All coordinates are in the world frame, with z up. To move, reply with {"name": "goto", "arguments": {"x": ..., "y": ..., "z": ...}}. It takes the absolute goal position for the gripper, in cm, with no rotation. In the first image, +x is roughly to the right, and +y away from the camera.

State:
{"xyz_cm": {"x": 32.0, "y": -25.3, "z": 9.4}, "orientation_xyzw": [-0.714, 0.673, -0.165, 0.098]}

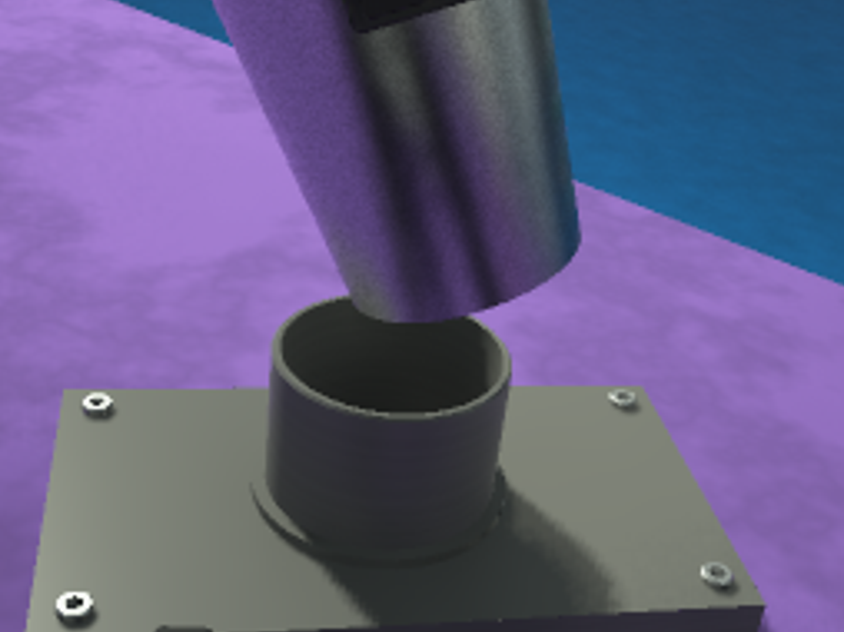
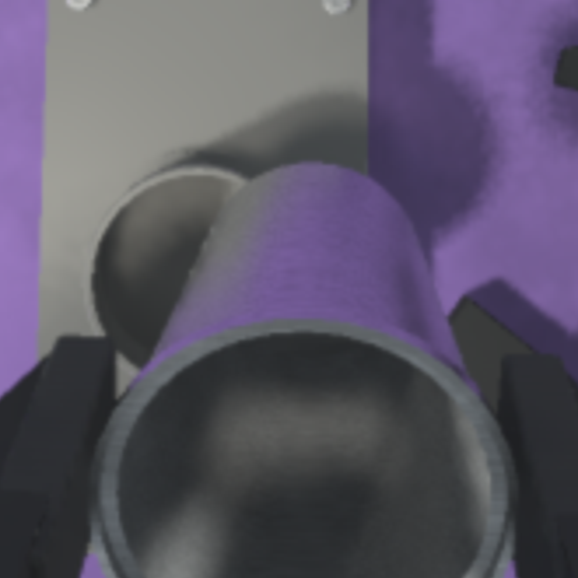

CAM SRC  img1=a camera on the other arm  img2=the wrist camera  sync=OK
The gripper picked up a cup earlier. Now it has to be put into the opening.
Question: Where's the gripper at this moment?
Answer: {"x": 32.0, "y": -25.3, "z": 9.4}

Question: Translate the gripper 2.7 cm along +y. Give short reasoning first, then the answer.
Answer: Now at {"x": 32.0, "y": -25.3, "z": 9.4}
Move by {"x": 0.0, "y": 2.7, "z": 0.0}
x: 32.0 + 0.0 = 32.0
y: -25.3 + 2.7 = -22.6
z: 9.4 + 0.0 = 9.4
Answer: {"name": "goto", "arguments": {"x": 32.0, "y": -22.6, "z": 9.4}}

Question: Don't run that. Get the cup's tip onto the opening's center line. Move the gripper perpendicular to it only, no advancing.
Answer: {"name": "goto", "arguments": {"x": 31.4, "y": -23.8, "z": 9.4}}
